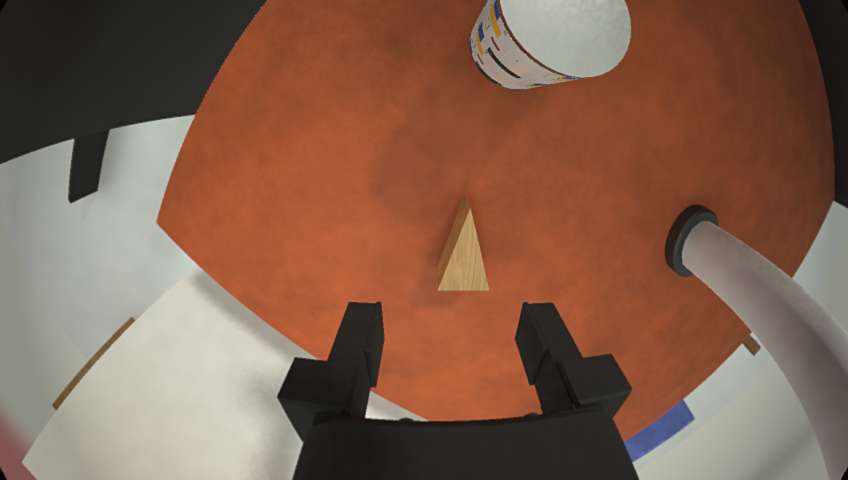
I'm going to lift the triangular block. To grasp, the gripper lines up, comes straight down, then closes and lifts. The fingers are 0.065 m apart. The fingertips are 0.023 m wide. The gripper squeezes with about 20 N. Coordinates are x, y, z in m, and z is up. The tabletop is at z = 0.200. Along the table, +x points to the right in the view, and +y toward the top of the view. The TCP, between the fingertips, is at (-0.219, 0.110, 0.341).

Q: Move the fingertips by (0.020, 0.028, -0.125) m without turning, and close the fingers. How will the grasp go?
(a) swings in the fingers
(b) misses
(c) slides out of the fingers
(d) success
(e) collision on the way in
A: d

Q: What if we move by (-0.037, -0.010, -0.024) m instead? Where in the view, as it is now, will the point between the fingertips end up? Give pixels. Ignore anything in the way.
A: (381, 308)

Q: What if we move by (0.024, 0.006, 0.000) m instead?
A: (503, 310)

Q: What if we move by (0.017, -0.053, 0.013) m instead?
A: (478, 408)

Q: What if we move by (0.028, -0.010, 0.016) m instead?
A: (513, 358)
